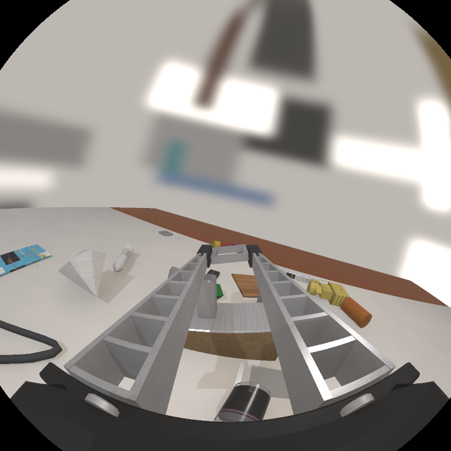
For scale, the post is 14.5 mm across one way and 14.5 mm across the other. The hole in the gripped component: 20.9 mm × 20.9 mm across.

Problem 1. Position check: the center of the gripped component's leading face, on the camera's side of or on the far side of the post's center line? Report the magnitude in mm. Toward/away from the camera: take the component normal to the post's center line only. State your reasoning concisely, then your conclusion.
Leading end at (230,256), post at (205,276)
Gap along the axis ≈ 11.7 mm
Pushed straight on, it lands at (230,270)
Its miss has a component of 6.2 px away from the camera
Scale that way ≈ 0.51 px/mm
Offset = 6.2 / 0.51 = 12.2 mm
So: Far side, 12.2 mm
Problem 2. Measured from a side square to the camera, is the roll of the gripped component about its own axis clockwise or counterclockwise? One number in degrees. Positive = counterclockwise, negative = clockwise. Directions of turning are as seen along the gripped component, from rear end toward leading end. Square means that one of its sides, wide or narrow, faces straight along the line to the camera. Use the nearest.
-2
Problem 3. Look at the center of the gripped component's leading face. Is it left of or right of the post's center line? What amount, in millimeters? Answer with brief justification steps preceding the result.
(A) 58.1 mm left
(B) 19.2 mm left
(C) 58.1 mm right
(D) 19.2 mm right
Leading end at (230,256), post at (205,276)
Gap along the axis ≈ 11.7 mm
Pushed straight on, it lands at (230,270)
Its miss has a component of 24.6 px right
Scale that way ≈ 1.28 px/mm
Offset = 24.6 / 1.28 = 19.2 mm
So: D
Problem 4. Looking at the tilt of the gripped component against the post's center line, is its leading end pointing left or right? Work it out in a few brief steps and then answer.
Leading end at (230,256)
10 mm back along its center line: (228,244)
If it were straight, that would be at (230,244)
The difference has a component of 1.4 px left
At about 1.27 px/mm, that's 1.4 / 1.27 = 1.1 mm
Its rear end leans asin(1.1 / 10) = 6° that way, so its leading end points right
So: Right
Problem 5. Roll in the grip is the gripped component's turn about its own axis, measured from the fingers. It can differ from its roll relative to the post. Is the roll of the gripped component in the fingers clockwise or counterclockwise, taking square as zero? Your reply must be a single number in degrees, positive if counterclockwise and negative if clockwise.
0
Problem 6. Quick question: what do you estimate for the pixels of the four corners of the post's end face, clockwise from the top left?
(200,273), (213,274), (211,280), (197,279)
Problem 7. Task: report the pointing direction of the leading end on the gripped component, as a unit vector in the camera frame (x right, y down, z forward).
[0.11, 0.98, 0.15]
